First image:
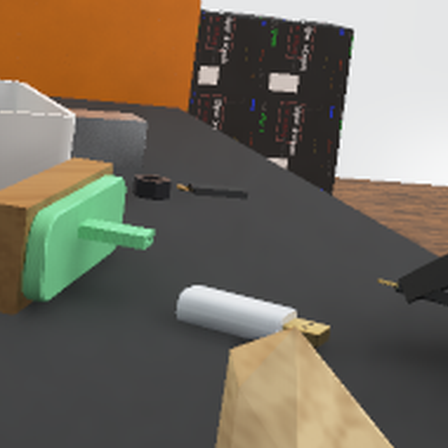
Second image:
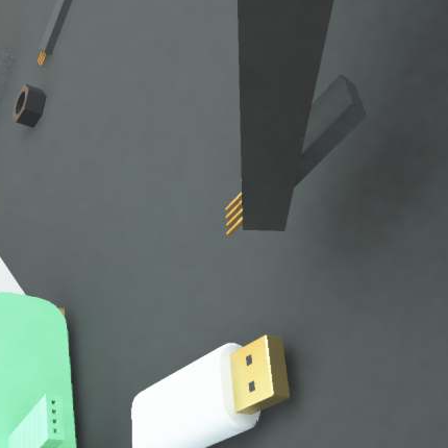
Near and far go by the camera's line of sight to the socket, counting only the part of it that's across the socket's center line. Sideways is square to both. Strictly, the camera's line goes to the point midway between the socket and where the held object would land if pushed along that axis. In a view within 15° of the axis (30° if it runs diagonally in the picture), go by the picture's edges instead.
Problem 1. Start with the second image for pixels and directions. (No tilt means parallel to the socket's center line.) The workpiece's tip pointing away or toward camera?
toward

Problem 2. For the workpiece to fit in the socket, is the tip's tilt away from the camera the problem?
No

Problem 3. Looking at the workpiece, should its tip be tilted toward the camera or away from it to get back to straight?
away

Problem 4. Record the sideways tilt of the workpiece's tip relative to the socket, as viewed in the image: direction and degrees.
Left, 2.4°

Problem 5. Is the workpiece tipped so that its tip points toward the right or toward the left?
Its tip points toward the left.

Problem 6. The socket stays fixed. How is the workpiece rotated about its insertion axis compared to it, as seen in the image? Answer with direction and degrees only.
clockwise 16.1 degrees

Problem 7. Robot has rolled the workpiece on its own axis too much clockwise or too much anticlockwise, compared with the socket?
clockwise

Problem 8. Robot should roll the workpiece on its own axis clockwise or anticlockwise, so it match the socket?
anticlockwise
